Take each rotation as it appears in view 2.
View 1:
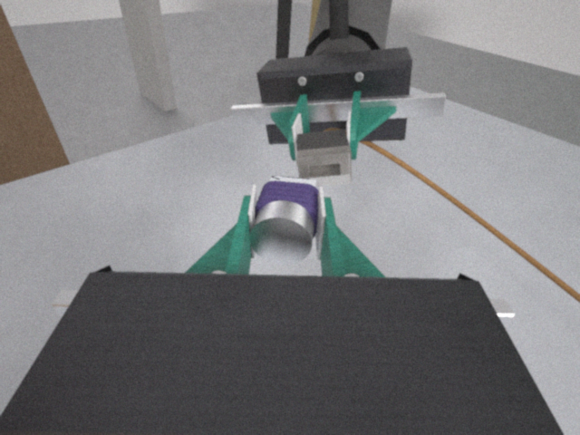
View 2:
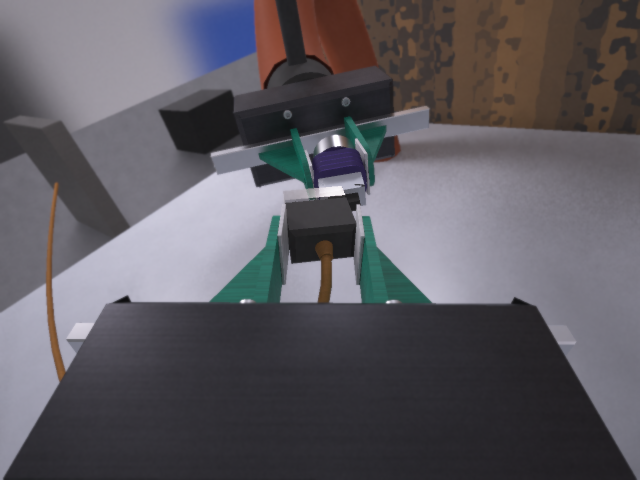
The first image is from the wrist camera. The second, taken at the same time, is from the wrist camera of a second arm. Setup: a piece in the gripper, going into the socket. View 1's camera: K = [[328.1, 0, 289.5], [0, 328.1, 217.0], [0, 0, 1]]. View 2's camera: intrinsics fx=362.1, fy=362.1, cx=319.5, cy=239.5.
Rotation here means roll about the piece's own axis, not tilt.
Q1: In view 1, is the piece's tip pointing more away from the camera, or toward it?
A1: away
